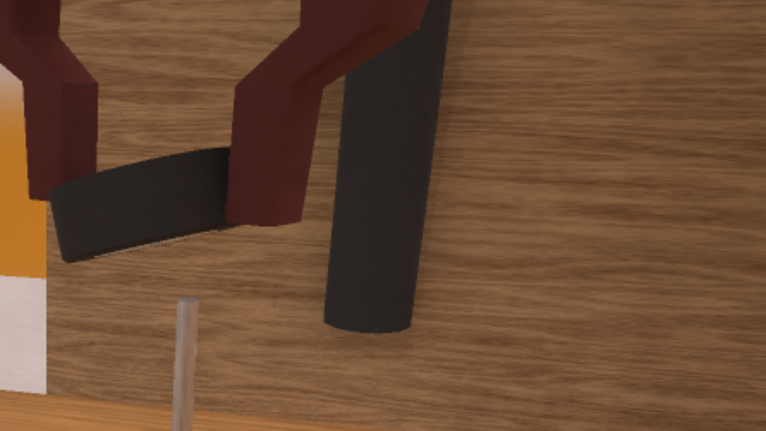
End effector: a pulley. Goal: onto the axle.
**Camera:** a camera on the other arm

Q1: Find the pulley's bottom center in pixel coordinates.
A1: (156, 243)
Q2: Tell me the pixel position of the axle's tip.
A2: (188, 299)
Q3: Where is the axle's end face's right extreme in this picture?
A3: (199, 300)
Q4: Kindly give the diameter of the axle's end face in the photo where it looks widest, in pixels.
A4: 22 px
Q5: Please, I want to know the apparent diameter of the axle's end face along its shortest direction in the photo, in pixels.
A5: 5 px
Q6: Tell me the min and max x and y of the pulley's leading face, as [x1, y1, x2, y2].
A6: [63, 222, 251, 264]
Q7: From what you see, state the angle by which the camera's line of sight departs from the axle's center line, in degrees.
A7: 78°
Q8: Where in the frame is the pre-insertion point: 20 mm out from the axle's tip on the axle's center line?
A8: (193, 187)
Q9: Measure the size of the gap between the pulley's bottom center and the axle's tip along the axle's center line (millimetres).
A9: 7.9 mm
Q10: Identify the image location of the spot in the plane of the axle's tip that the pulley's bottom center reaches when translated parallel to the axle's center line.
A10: (154, 285)
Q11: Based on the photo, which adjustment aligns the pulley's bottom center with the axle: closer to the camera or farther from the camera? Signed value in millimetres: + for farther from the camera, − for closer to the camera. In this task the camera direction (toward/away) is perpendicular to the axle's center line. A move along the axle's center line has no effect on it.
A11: -12.5
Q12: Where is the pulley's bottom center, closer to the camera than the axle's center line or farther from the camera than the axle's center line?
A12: Farther
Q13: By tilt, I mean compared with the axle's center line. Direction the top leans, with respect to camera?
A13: Away from the camera.
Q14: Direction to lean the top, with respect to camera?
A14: Toward the camera.
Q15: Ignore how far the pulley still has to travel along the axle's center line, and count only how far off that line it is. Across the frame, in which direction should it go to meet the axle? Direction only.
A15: right
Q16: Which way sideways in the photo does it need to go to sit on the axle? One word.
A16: right
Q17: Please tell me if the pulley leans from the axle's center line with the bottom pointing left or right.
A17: Right
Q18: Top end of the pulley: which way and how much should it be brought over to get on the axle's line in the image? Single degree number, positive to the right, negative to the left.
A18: 14°
